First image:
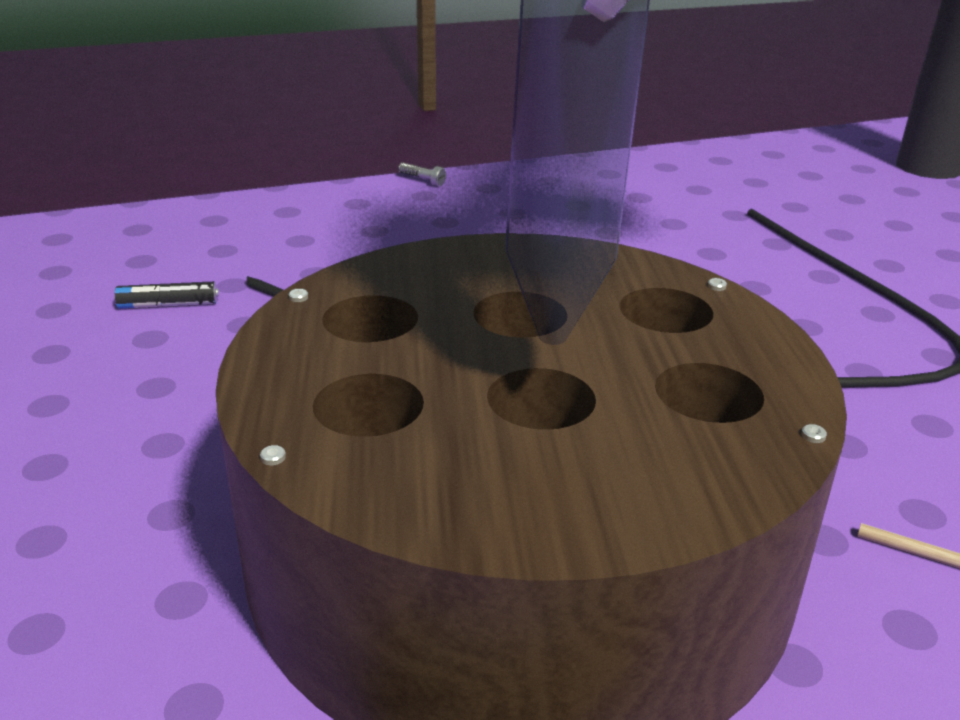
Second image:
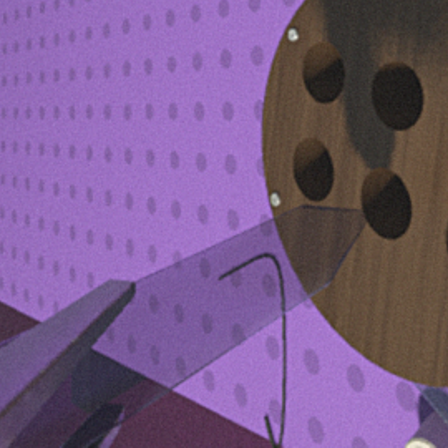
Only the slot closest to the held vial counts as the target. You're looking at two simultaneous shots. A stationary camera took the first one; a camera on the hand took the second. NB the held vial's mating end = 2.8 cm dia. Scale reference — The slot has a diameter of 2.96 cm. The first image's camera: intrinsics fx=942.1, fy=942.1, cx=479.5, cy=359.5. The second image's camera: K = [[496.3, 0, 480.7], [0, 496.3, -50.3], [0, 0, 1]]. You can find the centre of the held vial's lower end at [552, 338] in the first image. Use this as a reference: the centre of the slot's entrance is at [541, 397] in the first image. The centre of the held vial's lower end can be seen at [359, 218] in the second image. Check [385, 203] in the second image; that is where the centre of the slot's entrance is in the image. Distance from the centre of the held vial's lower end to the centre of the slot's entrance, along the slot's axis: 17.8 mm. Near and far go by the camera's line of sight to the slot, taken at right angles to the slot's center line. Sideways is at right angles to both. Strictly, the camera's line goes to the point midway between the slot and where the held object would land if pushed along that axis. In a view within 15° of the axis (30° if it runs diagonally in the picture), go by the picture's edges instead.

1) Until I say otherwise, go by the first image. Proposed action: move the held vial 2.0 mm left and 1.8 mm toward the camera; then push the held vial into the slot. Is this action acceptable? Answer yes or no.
Yes. It's already straight, so go ahead.
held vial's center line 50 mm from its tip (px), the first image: [570, 153]
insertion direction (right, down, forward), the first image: [-0.02, 0.85, 0.53]
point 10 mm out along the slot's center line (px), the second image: [369, 212]
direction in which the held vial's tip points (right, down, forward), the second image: [0.49, 0.08, 0.87]
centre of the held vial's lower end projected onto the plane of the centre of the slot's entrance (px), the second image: [389, 202]
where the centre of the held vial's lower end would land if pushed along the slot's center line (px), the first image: [548, 394]
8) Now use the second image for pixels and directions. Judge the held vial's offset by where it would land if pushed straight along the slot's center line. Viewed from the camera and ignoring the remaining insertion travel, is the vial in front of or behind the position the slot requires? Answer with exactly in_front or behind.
in_front
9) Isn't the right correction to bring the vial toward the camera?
No
